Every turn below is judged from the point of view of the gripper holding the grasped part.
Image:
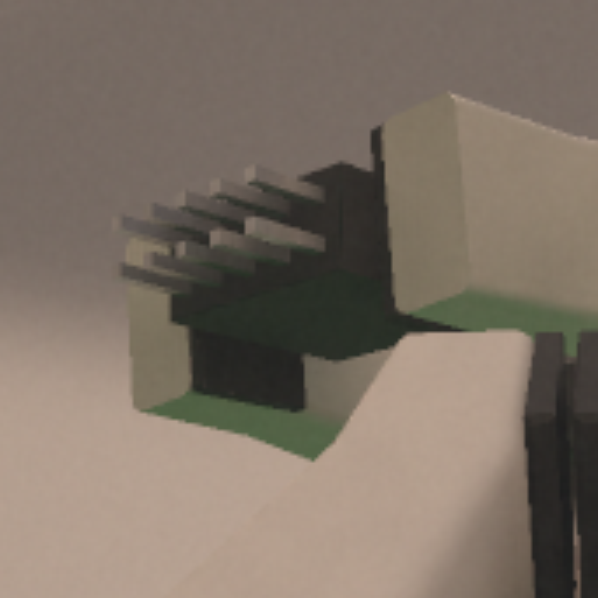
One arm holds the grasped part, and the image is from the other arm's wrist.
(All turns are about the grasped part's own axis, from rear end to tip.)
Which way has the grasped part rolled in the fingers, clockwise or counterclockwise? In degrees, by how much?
4.1° counterclockwise

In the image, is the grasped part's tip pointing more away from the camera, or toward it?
Toward
